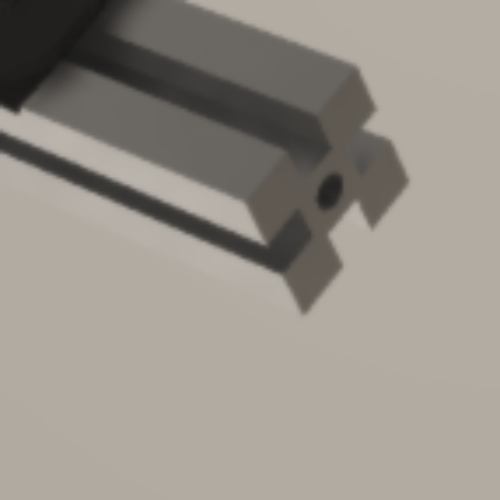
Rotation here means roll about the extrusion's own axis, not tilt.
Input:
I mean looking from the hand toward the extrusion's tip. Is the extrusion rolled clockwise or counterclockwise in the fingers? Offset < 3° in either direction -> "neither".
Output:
Counterclockwise

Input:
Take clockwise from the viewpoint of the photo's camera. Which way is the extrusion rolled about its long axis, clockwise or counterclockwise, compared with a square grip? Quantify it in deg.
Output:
7° clockwise

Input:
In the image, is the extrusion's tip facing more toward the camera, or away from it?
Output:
Toward
